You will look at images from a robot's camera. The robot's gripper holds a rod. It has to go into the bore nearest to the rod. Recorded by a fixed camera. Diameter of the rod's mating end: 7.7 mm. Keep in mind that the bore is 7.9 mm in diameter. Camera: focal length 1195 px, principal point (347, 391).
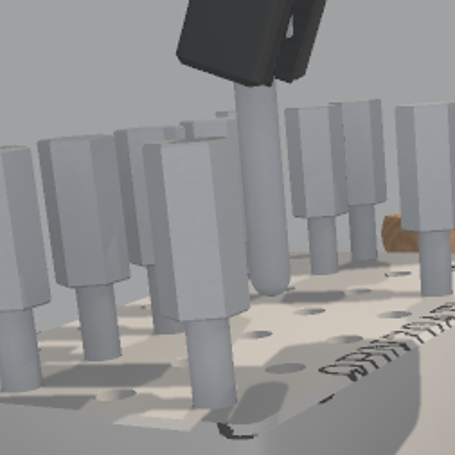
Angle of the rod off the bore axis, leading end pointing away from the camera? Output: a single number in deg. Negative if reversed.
-3
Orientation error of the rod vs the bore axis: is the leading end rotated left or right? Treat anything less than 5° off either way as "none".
none
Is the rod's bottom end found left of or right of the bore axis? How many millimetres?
Left, 1 mm
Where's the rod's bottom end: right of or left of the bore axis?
Left
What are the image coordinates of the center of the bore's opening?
(285, 368)
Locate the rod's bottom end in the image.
(272, 296)
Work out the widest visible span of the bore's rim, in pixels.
41 px
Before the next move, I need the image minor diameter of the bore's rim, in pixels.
10 px
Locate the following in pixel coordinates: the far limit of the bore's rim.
(285, 363)
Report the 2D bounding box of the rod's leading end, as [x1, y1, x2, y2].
[262, 294, 281, 297]
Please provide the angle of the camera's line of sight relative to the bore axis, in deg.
76°
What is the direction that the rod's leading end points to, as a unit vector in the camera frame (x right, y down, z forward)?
[0.07, 0.97, 0.22]
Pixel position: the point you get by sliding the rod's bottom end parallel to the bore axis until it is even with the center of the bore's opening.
(278, 366)
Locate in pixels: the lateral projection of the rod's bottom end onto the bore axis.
(279, 297)
